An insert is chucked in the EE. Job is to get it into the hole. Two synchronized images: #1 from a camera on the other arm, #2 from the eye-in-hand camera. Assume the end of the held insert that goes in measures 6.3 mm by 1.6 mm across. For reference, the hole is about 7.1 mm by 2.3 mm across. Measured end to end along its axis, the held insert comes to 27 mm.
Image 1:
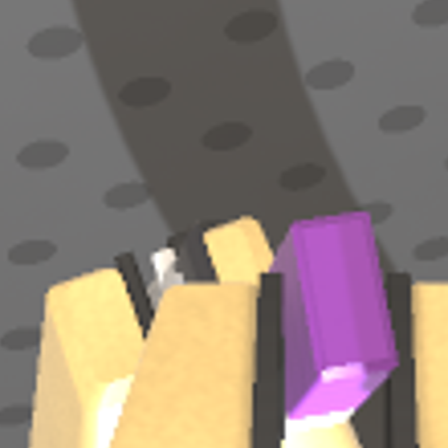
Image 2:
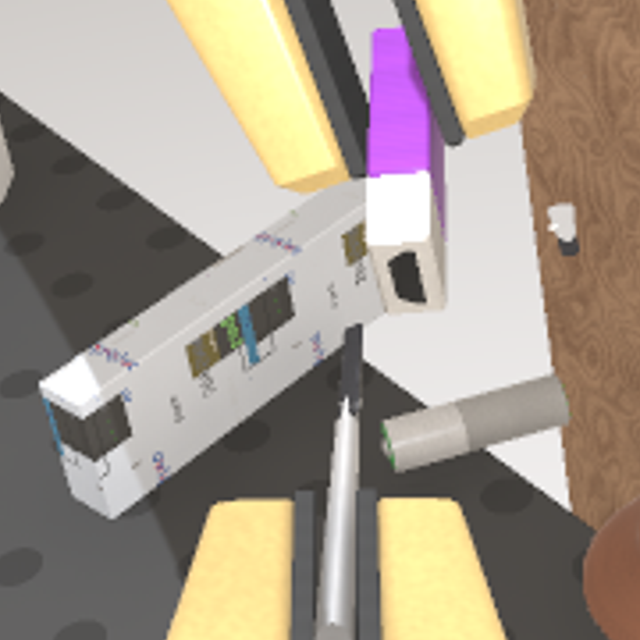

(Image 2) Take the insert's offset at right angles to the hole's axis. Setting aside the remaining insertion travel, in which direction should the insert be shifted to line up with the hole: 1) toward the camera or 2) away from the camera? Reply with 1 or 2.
1
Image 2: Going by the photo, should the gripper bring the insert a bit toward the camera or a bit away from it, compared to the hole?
A bit toward the camera, 9 mm.
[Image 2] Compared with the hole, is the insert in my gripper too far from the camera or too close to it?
It's too far from the camera.
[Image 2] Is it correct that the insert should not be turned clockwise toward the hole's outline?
Yes
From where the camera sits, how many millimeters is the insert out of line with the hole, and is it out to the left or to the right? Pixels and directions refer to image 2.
4 mm, to the left
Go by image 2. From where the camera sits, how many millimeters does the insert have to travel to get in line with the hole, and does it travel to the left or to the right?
4 mm, to the right
